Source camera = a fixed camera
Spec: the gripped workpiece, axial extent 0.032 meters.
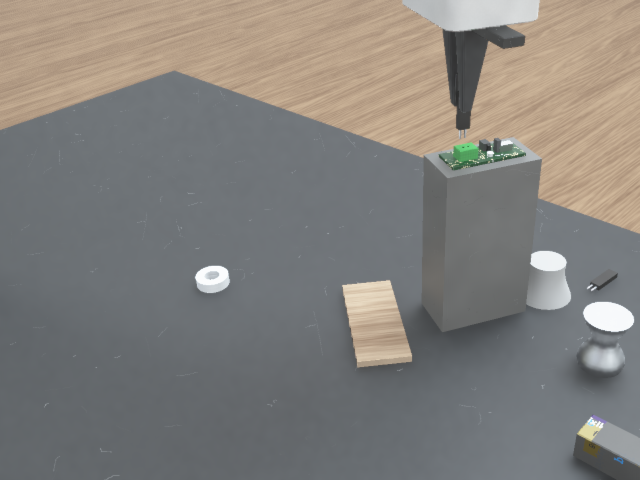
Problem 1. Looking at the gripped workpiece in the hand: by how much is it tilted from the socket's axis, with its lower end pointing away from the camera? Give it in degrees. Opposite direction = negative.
0

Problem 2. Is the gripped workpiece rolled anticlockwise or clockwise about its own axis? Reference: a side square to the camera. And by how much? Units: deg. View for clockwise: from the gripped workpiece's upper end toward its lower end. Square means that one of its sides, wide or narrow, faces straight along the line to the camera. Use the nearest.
Can't tell exactly from this view: probably between 27 degrees clockwise and 38 degrees anticlockwise. A closer look or another angle would help.

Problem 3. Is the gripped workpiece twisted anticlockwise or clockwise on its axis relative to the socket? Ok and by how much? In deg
Can't tell exactly from this view: somewhere between 26 degrees clockwise and 39 degrees anticlockwise. A closer look or another angle would help.
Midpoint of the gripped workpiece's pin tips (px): (462, 138)
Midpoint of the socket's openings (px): (465, 146)
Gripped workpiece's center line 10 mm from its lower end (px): (463, 124)
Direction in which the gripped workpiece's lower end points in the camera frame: [0.06, 0.85, 0.53]
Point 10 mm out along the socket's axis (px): (466, 132)
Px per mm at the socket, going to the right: 1.5
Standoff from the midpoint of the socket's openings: 6.6 mm
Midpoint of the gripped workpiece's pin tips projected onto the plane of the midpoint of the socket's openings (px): (462, 147)
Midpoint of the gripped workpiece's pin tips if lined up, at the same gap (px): (466, 137)
